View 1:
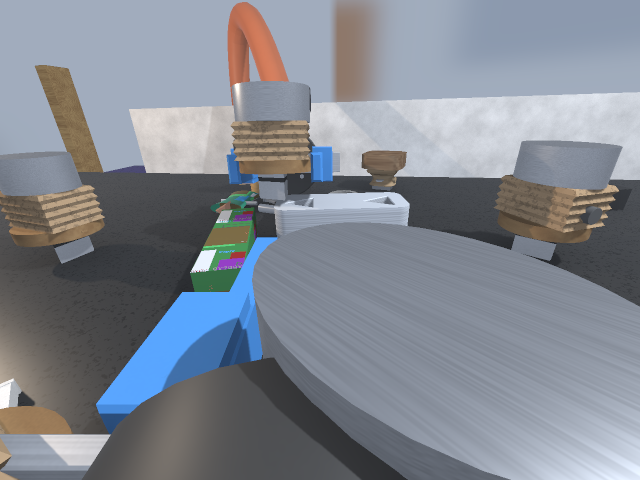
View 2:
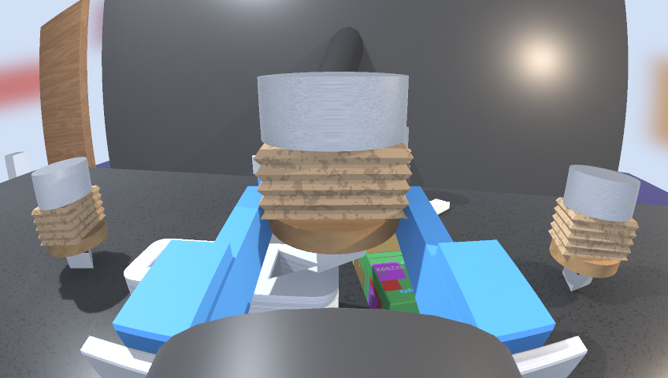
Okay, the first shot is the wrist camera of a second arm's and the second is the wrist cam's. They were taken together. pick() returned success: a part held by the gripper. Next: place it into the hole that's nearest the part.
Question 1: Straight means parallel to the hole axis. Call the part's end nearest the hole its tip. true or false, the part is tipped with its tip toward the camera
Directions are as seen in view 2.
false
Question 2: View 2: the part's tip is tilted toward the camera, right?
no
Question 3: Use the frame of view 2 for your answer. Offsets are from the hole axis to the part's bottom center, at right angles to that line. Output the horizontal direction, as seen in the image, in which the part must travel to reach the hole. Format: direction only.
left
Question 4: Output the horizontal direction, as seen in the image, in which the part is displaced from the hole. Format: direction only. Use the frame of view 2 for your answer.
right
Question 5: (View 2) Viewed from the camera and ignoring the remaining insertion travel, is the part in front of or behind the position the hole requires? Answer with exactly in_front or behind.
in_front
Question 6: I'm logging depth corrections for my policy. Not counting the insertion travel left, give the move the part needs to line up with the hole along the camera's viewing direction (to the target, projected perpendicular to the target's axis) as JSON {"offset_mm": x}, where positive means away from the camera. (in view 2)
{"offset_mm": 2.3}
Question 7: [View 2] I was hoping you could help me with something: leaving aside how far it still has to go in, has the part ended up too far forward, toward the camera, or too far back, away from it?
forward
